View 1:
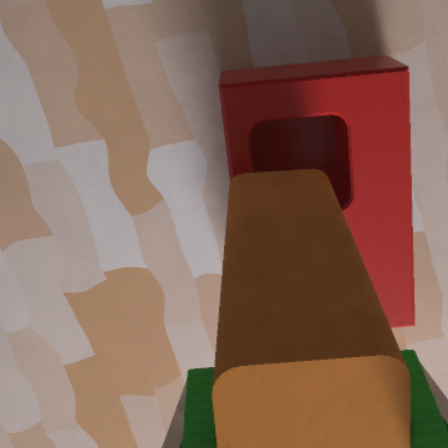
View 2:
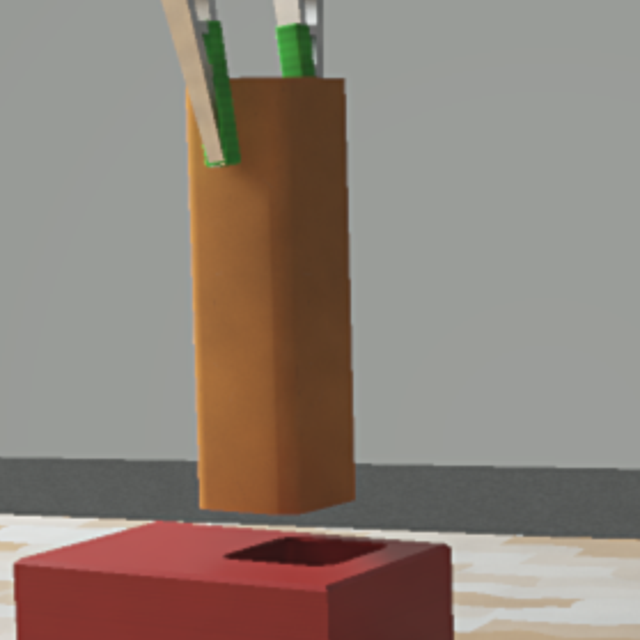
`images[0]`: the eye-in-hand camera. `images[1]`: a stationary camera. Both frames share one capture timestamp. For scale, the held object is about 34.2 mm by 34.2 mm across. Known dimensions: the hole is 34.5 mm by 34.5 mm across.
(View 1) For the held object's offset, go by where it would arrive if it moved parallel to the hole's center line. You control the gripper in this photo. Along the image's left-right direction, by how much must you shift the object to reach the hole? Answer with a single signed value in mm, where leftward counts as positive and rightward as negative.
-11.3 mm
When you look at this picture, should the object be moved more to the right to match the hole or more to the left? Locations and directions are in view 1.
right
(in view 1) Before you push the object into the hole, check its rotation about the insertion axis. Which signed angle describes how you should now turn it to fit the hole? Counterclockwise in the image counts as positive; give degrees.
+2°
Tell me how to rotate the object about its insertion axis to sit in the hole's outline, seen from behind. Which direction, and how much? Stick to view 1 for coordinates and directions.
Counterclockwise, 2 degrees
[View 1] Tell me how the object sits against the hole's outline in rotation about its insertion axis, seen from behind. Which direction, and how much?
Clockwise, 2 degrees
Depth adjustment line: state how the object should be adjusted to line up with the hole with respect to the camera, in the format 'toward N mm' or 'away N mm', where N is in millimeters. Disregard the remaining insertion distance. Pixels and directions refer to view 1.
toward 13.1 mm
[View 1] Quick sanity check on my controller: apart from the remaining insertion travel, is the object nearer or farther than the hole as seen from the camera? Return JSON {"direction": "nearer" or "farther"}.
{"direction": "farther"}
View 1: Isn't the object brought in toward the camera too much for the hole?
No
